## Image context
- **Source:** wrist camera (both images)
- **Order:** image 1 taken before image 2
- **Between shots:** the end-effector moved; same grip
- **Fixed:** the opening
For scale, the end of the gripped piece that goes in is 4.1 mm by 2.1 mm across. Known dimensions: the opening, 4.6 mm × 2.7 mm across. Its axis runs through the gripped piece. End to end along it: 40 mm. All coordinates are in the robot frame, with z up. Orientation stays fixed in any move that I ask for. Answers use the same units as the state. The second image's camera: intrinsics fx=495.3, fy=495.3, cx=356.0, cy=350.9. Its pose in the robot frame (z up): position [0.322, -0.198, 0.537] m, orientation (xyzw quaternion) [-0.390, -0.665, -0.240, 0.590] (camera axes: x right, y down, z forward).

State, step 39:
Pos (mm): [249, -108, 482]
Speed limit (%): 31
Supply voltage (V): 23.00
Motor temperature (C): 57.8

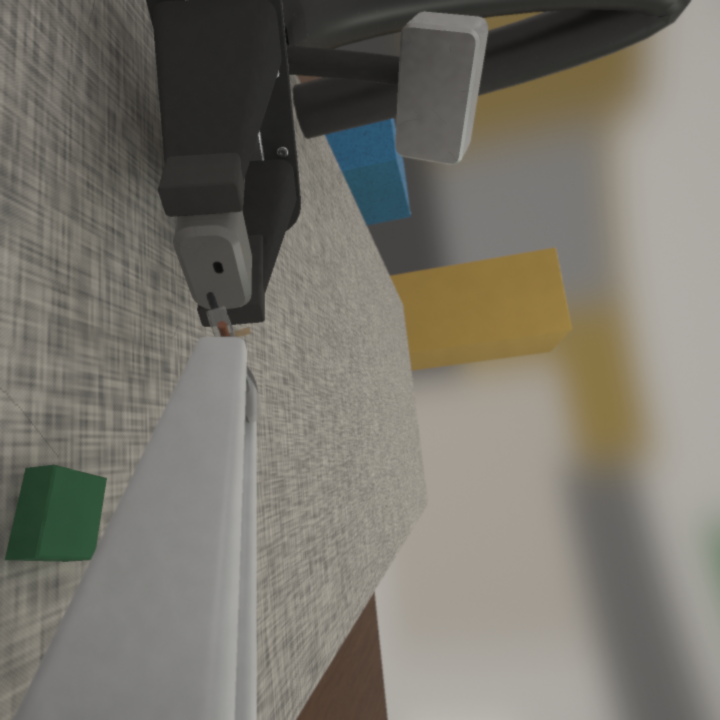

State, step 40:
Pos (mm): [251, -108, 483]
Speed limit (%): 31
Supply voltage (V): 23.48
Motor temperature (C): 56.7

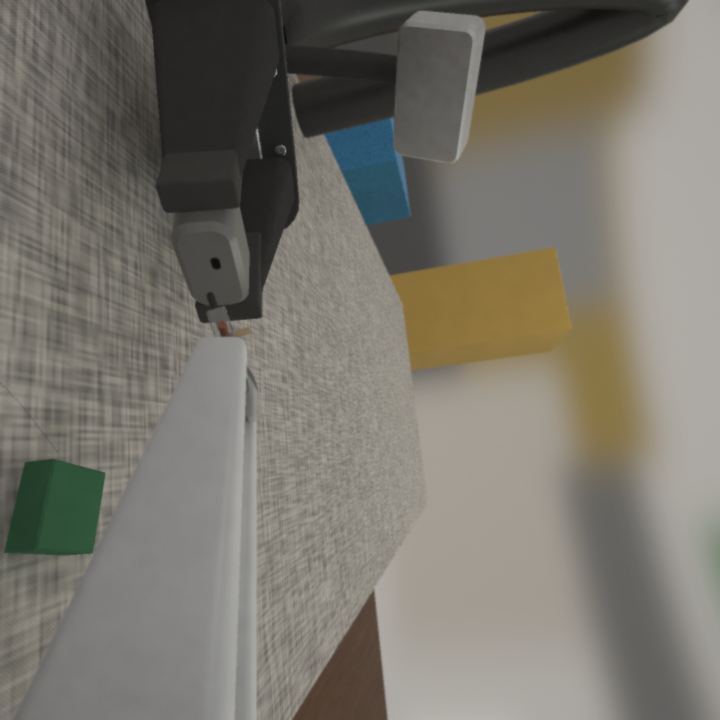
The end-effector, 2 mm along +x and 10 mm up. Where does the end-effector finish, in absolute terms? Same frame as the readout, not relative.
[253, -108, 493]
